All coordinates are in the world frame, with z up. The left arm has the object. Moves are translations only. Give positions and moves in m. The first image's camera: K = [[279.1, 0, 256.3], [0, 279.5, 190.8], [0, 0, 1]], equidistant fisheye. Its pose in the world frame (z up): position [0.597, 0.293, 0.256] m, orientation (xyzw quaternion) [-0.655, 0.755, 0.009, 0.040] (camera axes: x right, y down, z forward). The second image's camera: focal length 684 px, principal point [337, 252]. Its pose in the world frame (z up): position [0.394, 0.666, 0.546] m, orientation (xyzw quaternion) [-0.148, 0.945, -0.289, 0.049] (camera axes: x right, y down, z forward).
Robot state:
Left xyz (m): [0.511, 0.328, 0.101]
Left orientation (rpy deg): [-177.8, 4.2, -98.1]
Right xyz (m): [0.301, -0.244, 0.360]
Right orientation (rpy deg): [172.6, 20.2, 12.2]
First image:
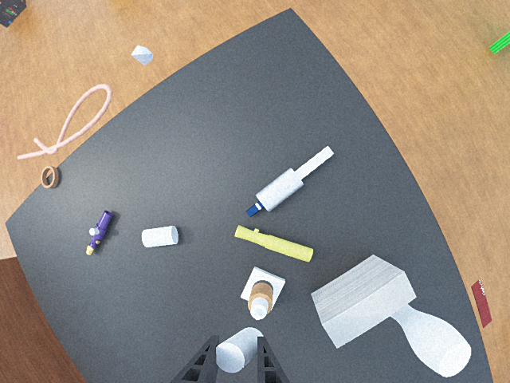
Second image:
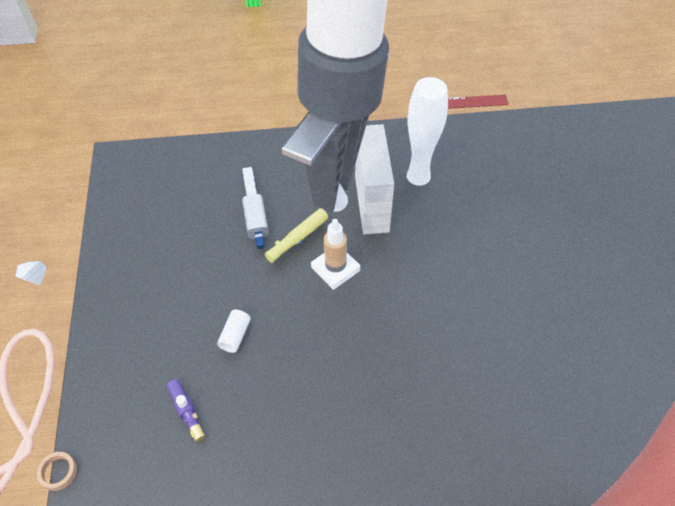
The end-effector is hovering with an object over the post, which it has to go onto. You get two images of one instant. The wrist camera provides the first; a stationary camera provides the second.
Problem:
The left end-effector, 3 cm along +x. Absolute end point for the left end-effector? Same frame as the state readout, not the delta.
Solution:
[0.541, 0.328, 0.101]
